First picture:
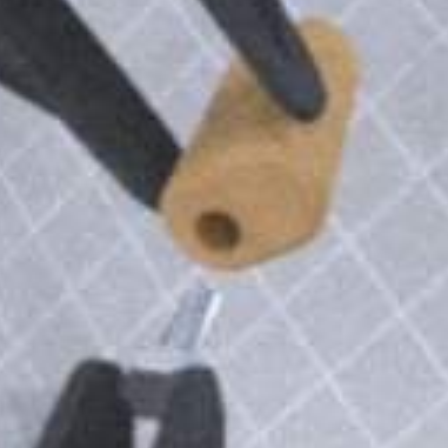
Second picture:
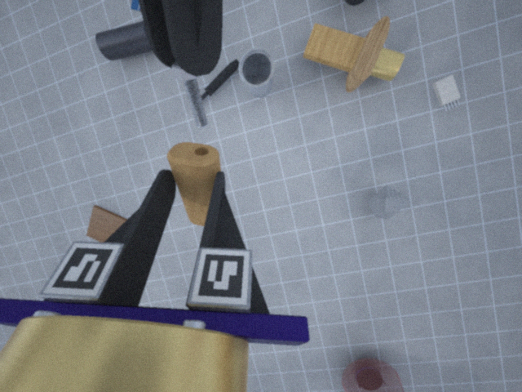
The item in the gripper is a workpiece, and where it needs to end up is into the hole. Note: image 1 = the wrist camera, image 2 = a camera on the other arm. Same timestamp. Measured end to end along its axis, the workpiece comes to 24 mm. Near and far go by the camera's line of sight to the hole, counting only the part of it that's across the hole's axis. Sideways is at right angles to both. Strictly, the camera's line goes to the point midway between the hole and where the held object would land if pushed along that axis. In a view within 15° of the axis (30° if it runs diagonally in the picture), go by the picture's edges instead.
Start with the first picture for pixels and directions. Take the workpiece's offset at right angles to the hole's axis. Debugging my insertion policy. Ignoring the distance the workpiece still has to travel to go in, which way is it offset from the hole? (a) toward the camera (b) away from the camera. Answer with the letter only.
b

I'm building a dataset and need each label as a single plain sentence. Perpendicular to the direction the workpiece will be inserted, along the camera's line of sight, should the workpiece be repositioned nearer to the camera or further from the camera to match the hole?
It should be repositioned nearer to the camera.

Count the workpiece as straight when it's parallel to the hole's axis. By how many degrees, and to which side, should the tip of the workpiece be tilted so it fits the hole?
2.9° to the left

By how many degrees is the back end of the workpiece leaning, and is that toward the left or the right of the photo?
2.9°, toward the left.

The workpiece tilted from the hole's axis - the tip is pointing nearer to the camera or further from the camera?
Further

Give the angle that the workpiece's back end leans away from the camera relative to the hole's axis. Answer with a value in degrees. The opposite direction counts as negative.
-6.3

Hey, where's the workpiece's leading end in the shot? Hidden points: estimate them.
(204, 299)

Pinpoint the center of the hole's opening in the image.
(218, 232)

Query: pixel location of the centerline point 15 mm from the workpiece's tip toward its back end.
(175, 357)

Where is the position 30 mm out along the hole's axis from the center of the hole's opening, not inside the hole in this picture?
(164, 366)

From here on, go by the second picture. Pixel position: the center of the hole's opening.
(201, 151)

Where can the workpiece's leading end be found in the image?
(202, 124)

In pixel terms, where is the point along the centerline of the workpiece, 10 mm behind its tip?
(195, 101)

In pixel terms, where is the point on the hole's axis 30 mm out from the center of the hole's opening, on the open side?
(187, 79)

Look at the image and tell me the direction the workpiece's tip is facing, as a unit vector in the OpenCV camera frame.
[0.07, 0.60, 0.80]

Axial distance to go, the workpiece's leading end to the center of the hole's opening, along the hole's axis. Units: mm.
11.7 mm

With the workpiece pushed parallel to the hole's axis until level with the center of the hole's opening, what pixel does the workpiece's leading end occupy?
(206, 148)

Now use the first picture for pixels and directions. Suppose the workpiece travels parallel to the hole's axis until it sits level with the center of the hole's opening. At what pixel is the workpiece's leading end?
(222, 252)

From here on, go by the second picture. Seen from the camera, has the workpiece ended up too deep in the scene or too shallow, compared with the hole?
Too deep

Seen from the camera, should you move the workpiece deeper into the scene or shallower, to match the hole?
Shallower
